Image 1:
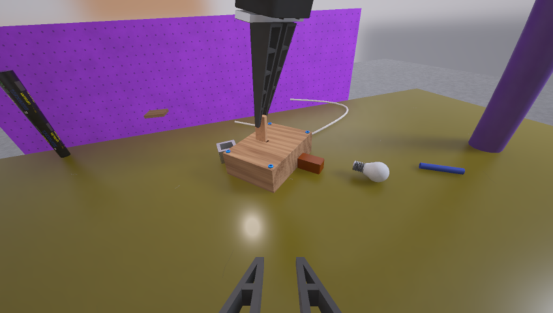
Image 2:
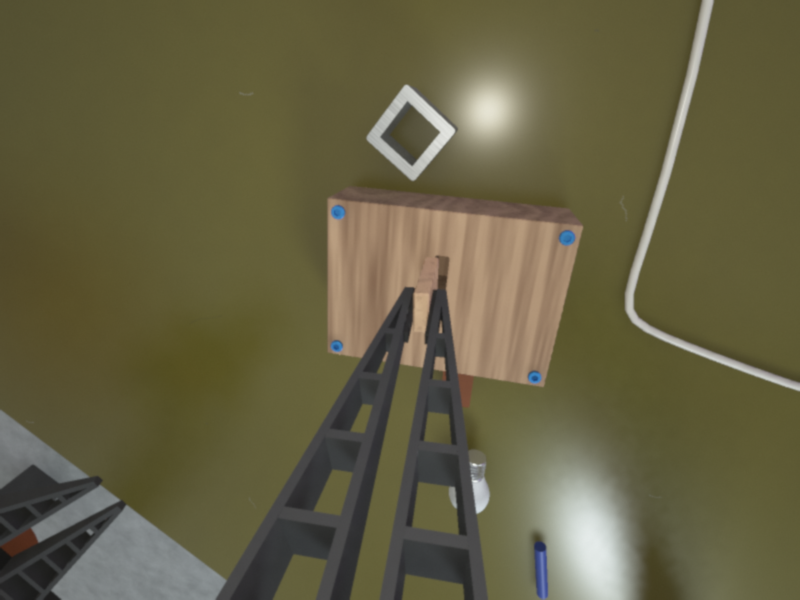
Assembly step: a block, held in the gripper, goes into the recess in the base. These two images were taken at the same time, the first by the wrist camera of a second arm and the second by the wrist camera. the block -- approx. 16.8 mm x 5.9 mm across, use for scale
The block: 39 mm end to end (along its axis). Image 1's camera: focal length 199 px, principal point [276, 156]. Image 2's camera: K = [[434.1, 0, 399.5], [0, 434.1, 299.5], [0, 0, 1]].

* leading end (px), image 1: [261, 140]
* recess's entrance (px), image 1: [263, 140]
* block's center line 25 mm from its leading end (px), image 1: [260, 124]
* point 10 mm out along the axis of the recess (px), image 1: [262, 134]
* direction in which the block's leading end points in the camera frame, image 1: [0.00, 0.82, 0.57]
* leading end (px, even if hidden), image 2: [431, 274]
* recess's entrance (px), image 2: [440, 274]
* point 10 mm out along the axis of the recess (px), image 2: [438, 281]
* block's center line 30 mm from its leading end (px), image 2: [423, 303]
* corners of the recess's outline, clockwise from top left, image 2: [435, 255], [449, 256], [445, 292], [431, 290]
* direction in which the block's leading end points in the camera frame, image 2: [0.17, -0.44, 0.88]
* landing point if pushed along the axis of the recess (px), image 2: [432, 272]
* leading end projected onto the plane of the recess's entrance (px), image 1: [261, 141]
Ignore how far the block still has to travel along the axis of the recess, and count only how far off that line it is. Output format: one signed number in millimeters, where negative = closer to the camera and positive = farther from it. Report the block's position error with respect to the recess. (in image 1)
-2.9
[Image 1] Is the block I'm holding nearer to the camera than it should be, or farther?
It's nearer than it should be.
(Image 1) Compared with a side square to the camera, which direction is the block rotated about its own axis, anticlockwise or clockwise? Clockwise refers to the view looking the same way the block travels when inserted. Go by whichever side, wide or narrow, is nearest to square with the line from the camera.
clockwise
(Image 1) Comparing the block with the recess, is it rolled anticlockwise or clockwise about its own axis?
anticlockwise
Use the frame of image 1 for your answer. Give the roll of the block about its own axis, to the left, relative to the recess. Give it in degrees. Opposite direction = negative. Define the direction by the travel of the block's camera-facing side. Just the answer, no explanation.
-3
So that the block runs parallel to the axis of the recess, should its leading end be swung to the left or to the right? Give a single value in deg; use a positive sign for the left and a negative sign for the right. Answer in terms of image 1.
-3
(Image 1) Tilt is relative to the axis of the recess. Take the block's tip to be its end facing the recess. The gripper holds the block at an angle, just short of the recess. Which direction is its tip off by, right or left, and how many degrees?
Left, 3 degrees
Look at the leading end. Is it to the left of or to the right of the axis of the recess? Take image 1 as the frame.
left
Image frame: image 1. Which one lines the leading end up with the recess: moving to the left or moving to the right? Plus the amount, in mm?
right, 2.6 mm
